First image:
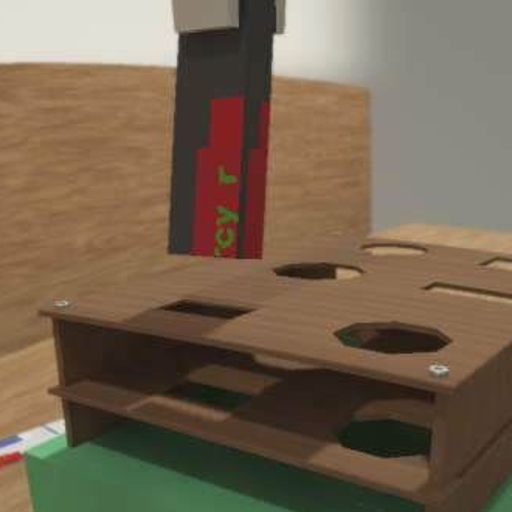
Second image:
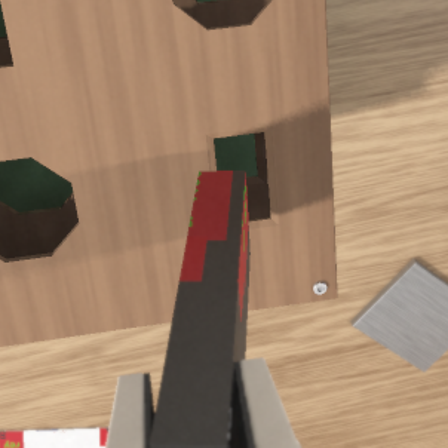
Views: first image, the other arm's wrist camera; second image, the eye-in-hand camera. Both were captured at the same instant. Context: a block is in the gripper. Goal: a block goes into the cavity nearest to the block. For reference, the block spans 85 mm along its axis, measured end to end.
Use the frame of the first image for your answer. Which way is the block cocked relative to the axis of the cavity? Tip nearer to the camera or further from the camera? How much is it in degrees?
8 degrees nearer
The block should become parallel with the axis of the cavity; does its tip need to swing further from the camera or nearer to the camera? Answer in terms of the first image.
further
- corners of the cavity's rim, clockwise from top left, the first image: x=152, y=305, x=184, y=296, x=259, y=306, x=228, y=317
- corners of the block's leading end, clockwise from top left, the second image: x=199, y=170, x=245, y=169, x=250, y=253, x=205, y=253
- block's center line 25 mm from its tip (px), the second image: x=219, y=271
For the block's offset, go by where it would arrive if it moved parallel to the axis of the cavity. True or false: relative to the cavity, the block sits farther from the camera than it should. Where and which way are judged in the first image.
True
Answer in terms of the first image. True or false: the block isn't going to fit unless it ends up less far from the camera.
True
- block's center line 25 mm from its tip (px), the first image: x=218, y=171
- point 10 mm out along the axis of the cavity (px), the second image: x=248, y=199
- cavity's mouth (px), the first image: x=204, y=306
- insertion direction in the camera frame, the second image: [-0.11, -0.37, 0.92]
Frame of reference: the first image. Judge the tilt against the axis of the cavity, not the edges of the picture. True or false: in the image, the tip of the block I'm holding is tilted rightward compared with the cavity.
False
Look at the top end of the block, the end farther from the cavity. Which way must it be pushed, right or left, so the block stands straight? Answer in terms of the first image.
Left
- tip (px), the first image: x=214, y=256
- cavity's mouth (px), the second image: x=243, y=181
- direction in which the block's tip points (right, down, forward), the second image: [0.06, -0.40, 0.91]
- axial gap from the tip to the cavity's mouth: 13.3 mm
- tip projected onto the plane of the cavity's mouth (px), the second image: x=220, y=188
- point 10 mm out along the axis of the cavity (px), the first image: x=203, y=271
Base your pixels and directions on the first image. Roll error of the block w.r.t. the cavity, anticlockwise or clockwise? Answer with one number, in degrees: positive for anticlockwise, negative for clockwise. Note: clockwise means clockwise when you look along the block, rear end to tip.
-2
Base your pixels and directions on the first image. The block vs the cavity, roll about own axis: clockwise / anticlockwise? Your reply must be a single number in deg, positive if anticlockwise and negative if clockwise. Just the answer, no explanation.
-2
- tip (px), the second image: x=225, y=212
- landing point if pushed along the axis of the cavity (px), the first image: x=216, y=300
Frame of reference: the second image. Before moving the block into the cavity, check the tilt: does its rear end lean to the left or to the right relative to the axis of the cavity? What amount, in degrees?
10 degrees left
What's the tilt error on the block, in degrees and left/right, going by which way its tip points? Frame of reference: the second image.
10° right
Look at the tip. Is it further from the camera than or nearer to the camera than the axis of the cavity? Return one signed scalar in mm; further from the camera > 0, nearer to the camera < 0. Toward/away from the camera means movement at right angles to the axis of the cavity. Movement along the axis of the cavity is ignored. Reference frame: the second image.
0.4
